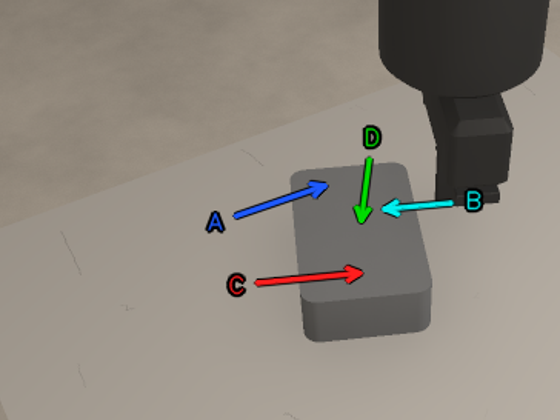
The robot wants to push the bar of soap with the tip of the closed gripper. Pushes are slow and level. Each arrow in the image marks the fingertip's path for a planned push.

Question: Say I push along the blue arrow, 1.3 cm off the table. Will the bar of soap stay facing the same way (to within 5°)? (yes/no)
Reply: no
